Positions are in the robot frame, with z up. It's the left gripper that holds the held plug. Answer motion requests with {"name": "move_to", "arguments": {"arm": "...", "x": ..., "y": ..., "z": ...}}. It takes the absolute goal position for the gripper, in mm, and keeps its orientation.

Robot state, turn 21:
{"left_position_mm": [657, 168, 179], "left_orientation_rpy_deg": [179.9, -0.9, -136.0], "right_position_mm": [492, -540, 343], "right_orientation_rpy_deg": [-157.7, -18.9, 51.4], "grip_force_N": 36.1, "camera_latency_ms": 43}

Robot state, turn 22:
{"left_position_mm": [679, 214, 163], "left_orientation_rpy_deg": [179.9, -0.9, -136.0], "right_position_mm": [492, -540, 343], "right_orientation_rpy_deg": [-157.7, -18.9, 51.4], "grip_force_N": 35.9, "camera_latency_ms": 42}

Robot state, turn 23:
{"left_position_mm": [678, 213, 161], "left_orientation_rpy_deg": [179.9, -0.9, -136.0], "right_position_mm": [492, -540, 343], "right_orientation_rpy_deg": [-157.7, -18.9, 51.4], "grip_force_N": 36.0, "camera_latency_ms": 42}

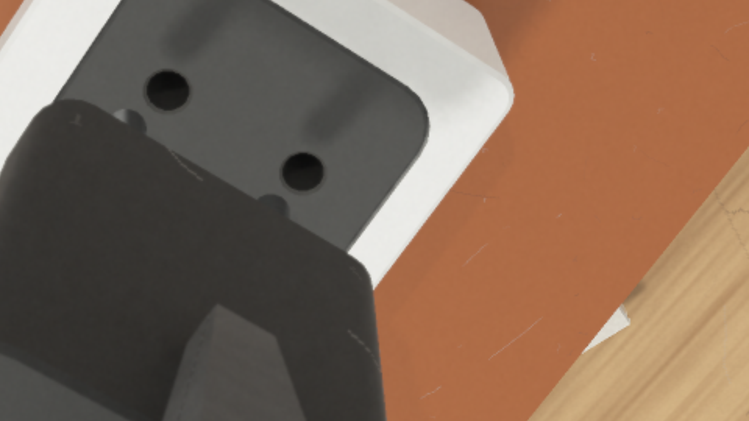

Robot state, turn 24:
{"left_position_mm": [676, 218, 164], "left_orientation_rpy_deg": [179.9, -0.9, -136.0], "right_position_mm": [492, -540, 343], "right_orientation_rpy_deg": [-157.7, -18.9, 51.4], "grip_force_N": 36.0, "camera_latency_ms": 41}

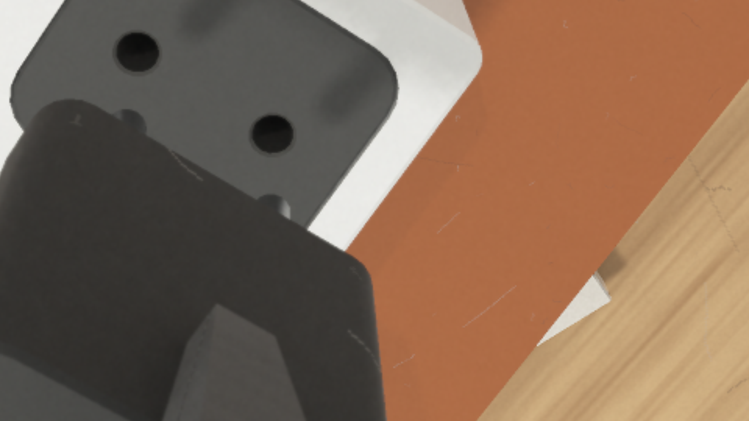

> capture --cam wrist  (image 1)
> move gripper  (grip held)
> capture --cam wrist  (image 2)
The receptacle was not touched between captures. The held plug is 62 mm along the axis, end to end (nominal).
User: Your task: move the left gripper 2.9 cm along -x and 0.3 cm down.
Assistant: {"name": "move_to", "arguments": {"arm": "left", "x": 647, "y": 218, "z": 161}}
